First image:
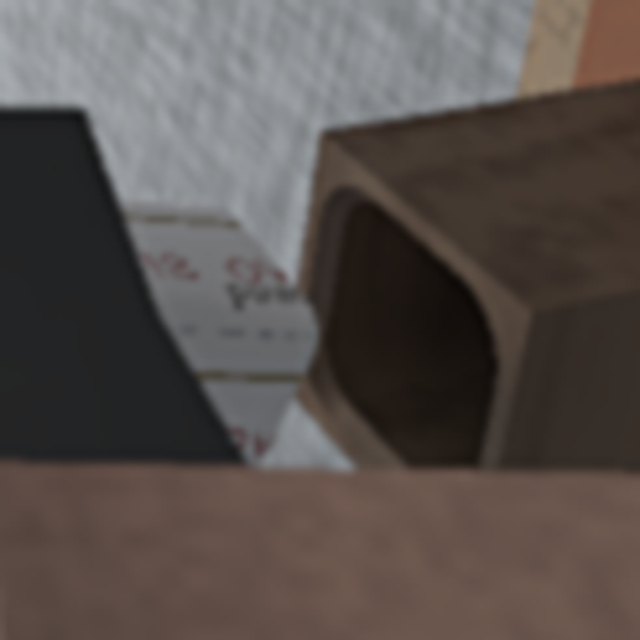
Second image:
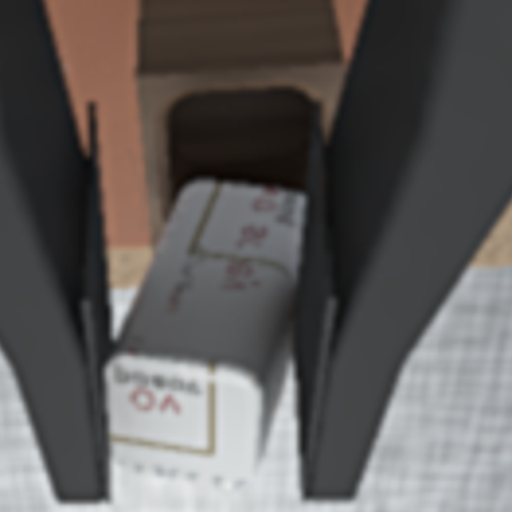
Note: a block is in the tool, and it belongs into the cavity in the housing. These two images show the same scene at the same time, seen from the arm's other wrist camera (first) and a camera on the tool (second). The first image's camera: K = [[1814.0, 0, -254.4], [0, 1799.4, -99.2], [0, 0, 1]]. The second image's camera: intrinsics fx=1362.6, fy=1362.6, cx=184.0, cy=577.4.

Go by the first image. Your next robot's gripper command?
Tilt the block's rear end 10 deg toward the bottom of the picture and 10 deg further from the camera, pivoting on its leading end. Roll it 3 deg anticlockwise, as seen from its rear end. Shift the block 3.1 mm toward the bottom of the picture and 3.4 mm nearer to the camera. Then slide it straight in.
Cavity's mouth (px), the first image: x=391, y=352
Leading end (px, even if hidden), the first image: x=230, y=342
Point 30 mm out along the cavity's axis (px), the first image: x=36, y=424
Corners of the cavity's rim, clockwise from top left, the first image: x=336, y=181, x=495, y=322, x=450, y=535, x=304, y=377
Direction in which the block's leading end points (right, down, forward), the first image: [0.93, 0.12, 0.36]
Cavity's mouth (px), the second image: x=243, y=166
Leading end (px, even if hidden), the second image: x=247, y=246
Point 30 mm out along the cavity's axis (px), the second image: x=253, y=302
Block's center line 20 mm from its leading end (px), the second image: x=211, y=342
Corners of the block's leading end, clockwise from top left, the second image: x=183, y=180, x=316, y=196, x=308, y=309, x=184, y=292
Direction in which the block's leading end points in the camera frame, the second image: [0.24, -0.71, 0.66]
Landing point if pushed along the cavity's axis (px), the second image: x=244, y=198
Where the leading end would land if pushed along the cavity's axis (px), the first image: x=356, y=317
